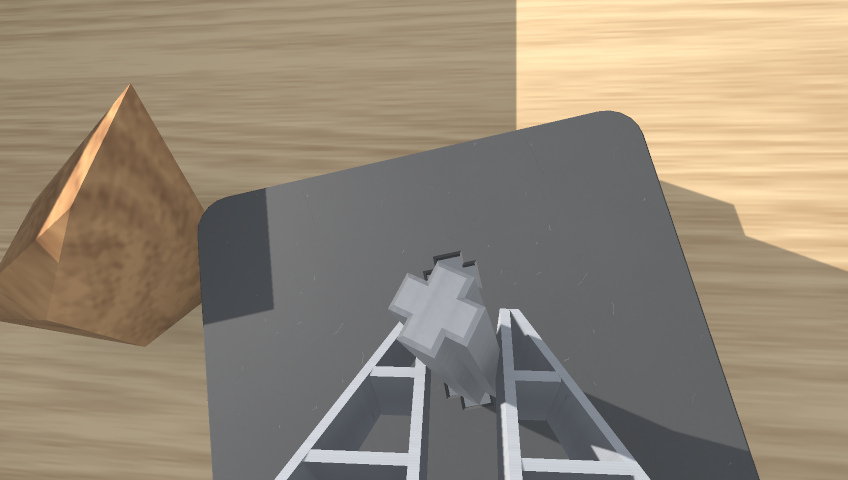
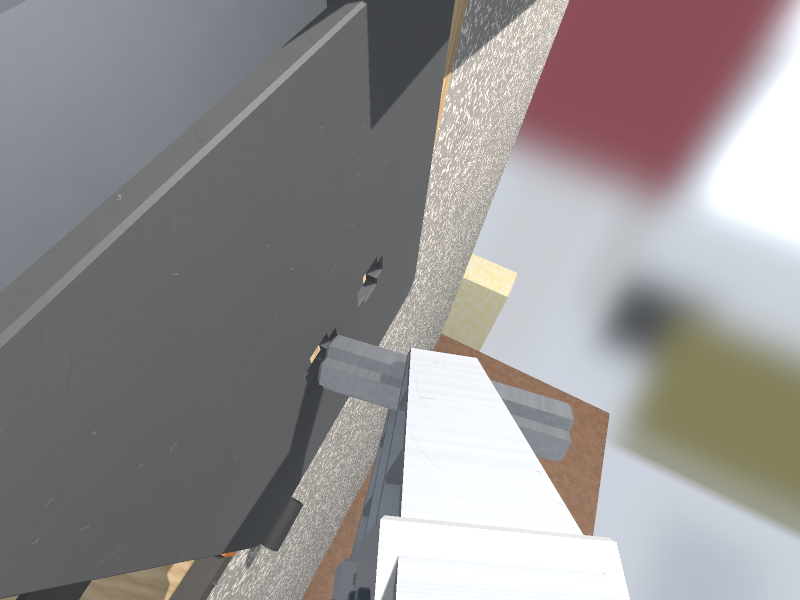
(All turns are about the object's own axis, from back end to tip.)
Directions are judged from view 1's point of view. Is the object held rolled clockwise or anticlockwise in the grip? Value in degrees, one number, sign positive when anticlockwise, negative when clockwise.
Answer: -26
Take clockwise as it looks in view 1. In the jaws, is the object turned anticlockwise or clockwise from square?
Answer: Clockwise
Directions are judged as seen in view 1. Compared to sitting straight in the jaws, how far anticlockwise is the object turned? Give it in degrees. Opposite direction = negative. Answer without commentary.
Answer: -26
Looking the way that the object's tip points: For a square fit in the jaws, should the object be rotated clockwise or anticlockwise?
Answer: Anticlockwise
